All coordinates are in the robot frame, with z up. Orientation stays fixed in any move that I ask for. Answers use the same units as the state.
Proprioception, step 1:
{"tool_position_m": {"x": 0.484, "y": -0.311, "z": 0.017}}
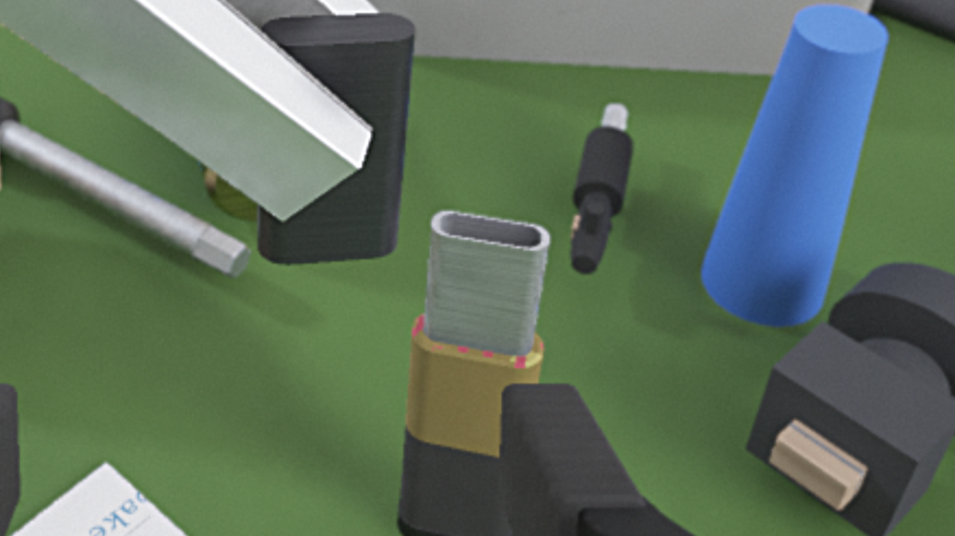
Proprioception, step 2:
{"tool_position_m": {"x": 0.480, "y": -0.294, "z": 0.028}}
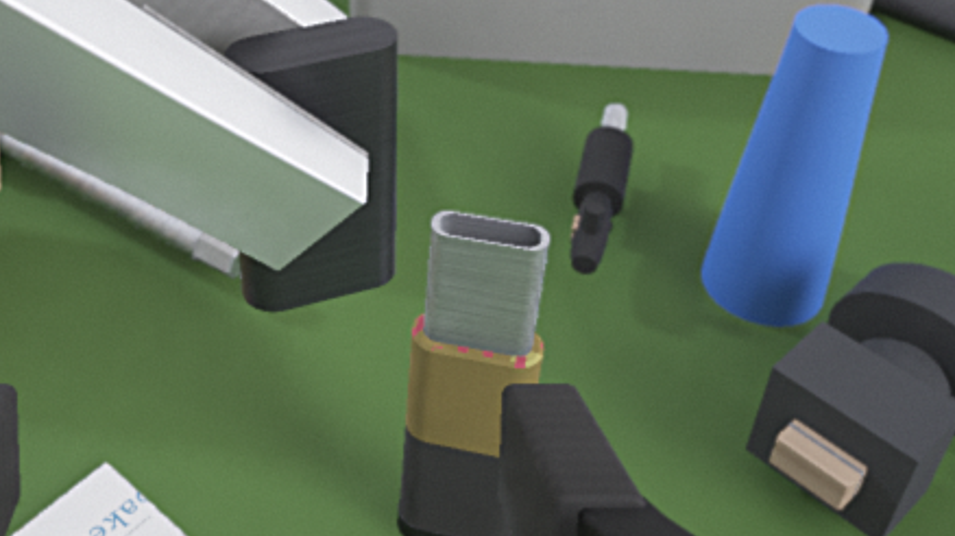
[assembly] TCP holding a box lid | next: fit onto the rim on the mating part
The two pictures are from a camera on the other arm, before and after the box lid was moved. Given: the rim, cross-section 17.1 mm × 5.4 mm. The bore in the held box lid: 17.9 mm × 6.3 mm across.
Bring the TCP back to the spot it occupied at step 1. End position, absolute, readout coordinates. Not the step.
{"x": 0.484, "y": -0.311, "z": 0.017}
